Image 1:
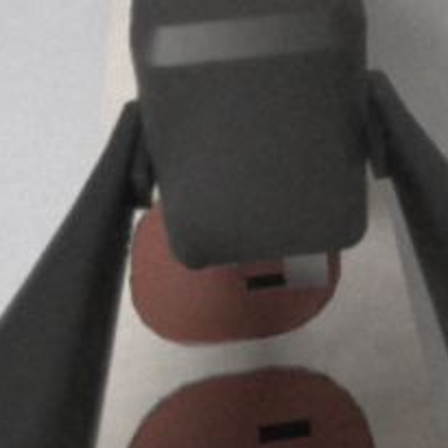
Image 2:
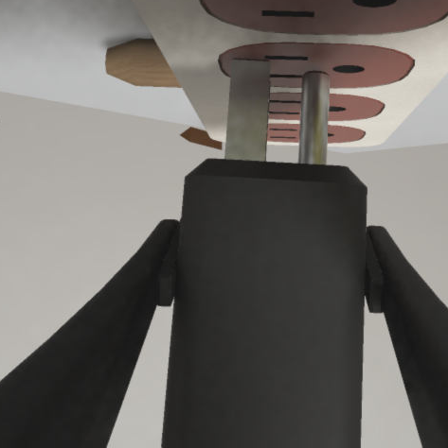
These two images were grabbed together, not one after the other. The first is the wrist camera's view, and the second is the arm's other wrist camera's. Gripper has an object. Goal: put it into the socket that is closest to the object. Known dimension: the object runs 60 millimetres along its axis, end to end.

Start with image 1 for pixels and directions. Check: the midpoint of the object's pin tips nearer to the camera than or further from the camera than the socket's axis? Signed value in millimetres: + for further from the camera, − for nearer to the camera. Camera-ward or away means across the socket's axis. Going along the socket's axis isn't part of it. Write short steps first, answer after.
Image 1: leading end at (270, 252), socket at (234, 249)
Image 2: leading end at (282, 71), socket at (315, 68)
Let g be the gap along the axis, d the offset away from image 1's camera, and s the offset to the right in image 1
s ≈ 5.6 mm
In image 1 it looks -1.5 mm out along the axis: 0.6 g + 0.8 d - 0.02 s = -1.5
In image 2 it looks 0.7 mm out along the axis: 0.97 g + 0.25 d = 0.7
Solving: g = 1.4 mm, d = -2.8 mm
Answer: -2.8

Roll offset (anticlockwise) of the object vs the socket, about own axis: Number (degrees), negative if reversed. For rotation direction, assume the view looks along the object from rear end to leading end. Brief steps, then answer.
Across its leading end, its midline runs from (218, 257) to (321, 246)
Matched to the socket, that would run from (218, 258) to (321, 245)
So it's rolled about 0°
Answer: 0

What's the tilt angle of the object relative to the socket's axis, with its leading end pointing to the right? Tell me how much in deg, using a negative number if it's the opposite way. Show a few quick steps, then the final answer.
Leading end at (270, 252)
50 mm back along its center line: (246, 14)
If it were straight, that would be at (236, 10)
The difference has a component of 9.8 px to the right
At about 7.72 px/mm, that's 9.8 / 7.72 = 1.3 mm
Its rear end leans asin(1.3 / 50) = 1° that way, so its leading end points to the left
Answer: -1
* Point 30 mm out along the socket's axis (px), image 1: (211, 118)
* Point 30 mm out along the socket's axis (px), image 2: (311, 242)
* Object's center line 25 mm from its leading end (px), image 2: (273, 218)
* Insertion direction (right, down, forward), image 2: [0.03, -0.97, 0.23]
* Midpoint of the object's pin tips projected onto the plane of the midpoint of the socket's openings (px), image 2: (282, 64)
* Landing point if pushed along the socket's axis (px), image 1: (271, 257)

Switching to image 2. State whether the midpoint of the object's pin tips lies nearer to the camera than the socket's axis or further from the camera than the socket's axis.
Nearer

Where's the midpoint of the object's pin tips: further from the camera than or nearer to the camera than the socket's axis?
Nearer

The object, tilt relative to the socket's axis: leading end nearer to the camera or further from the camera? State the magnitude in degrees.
1° further
